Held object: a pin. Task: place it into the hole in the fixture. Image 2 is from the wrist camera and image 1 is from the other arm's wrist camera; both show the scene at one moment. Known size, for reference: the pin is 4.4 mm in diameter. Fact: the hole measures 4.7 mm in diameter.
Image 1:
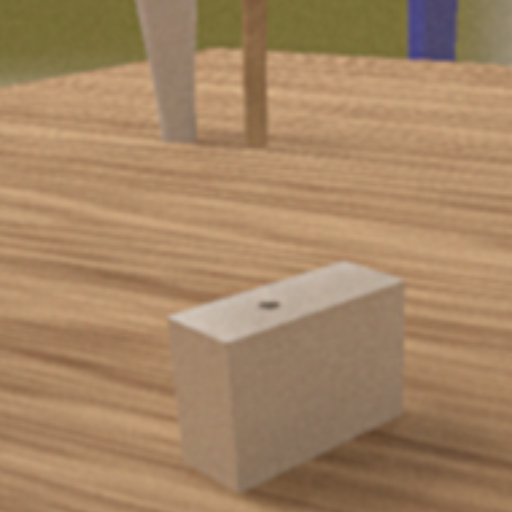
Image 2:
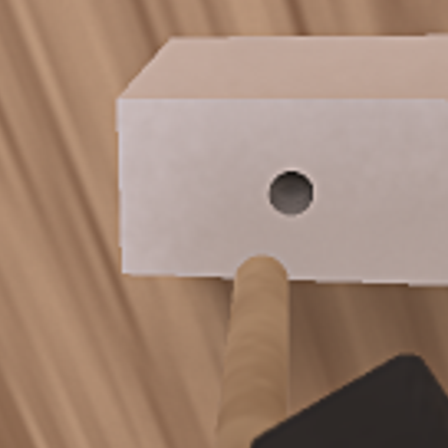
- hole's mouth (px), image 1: (269, 305)
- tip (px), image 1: (255, 147)
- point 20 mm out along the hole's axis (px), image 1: (264, 207)
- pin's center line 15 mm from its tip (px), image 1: (254, 61)
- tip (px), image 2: (261, 280)
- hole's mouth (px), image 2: (291, 193)
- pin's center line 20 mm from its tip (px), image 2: (255, 370)
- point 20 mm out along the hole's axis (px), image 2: (270, 257)
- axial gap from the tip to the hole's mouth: 31.1 mm
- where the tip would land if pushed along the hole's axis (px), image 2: (295, 175)
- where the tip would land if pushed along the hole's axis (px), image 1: (264, 302)

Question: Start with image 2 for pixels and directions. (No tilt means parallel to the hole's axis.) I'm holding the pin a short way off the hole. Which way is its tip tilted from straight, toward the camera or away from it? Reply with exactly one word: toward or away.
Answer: away

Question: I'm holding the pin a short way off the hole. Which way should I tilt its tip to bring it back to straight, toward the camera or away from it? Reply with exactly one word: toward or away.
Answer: toward

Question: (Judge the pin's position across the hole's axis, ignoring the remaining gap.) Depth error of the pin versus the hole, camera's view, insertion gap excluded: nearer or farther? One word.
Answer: nearer

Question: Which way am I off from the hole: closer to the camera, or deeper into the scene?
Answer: Closer to the camera.

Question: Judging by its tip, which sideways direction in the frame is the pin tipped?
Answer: Left
